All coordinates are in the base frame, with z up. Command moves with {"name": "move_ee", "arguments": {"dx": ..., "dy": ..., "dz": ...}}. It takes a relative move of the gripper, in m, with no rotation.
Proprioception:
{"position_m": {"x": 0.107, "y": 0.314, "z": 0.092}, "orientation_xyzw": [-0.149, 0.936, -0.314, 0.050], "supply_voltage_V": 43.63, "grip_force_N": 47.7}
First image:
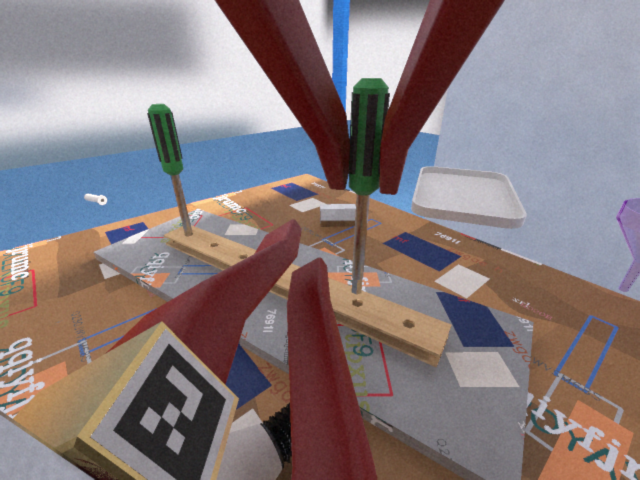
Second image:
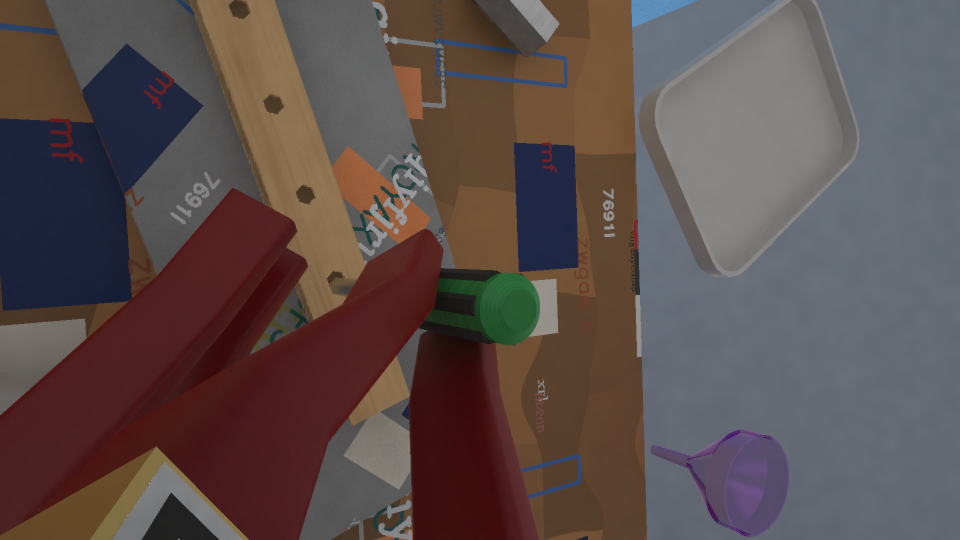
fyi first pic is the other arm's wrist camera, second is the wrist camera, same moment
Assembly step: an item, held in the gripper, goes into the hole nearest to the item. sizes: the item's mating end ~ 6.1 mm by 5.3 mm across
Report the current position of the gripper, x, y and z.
{"x": 0.107, "y": 0.314, "z": 0.092}
